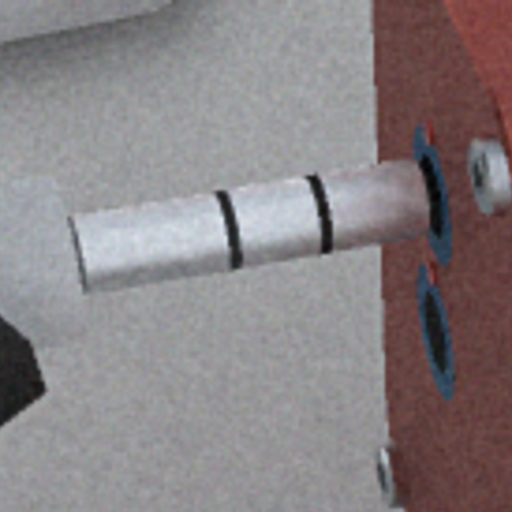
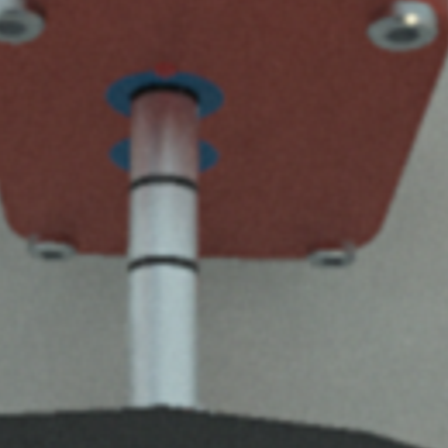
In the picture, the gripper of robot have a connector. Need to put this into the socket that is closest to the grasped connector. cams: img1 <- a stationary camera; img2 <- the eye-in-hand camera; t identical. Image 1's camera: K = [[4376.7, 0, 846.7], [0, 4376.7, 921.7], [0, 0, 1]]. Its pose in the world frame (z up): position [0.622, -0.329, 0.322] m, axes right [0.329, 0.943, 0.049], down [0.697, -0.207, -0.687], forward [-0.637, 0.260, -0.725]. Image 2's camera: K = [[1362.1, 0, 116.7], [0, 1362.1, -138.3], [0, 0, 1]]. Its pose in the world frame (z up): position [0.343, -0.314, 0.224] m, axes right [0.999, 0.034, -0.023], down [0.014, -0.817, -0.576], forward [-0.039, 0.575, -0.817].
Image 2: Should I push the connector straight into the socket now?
Yes. It's lined up and straight, so slide it straight in.
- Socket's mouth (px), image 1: (432, 196)
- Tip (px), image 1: (430, 195)
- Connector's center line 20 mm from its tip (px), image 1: (189, 237)
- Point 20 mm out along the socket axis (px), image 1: (191, 237)
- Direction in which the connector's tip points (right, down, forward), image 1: [0.94, -0.21, 0.26]
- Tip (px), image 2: (164, 98)
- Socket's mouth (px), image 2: (164, 97)
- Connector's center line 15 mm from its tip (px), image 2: (163, 250)
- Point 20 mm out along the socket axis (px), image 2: (161, 304)
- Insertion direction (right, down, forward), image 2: [0.03, -0.82, 0.58]
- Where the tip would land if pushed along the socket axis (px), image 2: (164, 96)
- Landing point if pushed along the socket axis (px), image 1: (432, 194)
